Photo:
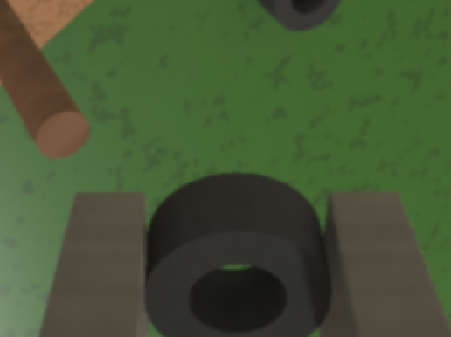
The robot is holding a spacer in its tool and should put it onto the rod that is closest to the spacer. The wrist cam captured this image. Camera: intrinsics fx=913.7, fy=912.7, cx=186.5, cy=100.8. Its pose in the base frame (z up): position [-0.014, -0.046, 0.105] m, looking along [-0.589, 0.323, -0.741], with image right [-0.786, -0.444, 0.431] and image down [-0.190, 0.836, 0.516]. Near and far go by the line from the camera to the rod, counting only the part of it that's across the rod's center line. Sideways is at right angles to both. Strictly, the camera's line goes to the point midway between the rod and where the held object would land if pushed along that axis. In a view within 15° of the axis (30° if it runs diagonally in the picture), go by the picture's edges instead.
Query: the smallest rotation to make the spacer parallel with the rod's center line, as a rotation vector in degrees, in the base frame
[13, -22, 0]
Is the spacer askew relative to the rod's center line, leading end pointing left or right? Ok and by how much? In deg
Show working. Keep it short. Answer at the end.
Leading end at (234, 236)
10 mm back along its center line: (238, 313)
If it were straight, that would be at (284, 304)
The difference has a component of 43.5 px left
At about 10.87 px/mm, that's 43.5 / 10.87 = 4.0 mm
Its tail end leans asin(4.0 / 10) = 24° that way, so its leading end points right
=> 24 deg right
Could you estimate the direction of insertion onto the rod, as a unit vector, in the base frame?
[0.00, 0.00, -1.00]
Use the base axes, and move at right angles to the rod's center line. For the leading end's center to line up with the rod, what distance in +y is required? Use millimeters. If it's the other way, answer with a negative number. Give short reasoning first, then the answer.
Move right ≈ -9.3 mm, along [-0.60, -0.80, 0.00]
Move away from the camera ≈ -0.1 mm, along [-0.80, 0.60, 0.00]
y: -9.3 × -0.8 + -0.1 × 0.6 = 7.4 mm
=> 7.4
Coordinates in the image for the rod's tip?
(63, 135)
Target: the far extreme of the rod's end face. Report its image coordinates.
(75, 152)
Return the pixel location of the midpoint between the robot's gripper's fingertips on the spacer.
(234, 253)
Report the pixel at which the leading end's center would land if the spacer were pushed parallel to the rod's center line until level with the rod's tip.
(126, 93)
